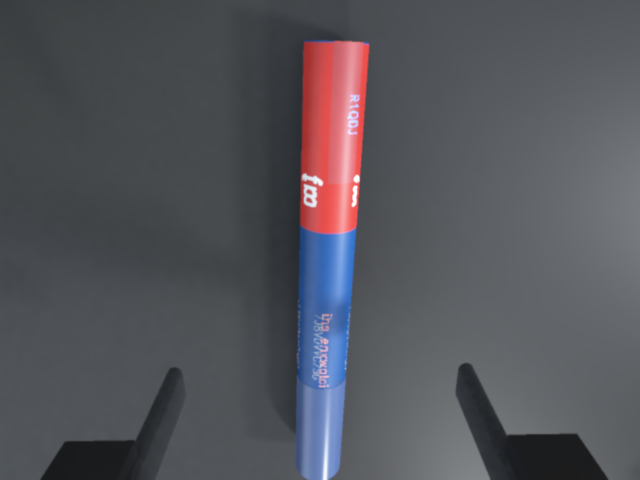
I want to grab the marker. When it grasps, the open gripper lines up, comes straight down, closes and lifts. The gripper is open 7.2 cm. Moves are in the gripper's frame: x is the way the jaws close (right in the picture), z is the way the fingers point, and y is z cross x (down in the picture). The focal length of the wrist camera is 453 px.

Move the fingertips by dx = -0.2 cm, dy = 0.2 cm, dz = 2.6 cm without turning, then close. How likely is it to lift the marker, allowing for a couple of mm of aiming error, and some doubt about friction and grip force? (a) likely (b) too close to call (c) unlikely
a

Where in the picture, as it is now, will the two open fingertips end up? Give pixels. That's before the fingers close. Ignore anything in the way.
[200, 333] and [425, 329]

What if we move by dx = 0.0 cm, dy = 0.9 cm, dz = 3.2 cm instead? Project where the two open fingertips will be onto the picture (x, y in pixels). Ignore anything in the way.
[212, 340] and [425, 337]

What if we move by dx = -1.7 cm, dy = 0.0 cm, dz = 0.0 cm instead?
[122, 383] and [393, 379]

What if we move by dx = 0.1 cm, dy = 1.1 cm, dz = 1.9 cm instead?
[210, 369] and [439, 366]

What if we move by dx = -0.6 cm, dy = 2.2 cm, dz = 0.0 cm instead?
[174, 445] and [426, 441]
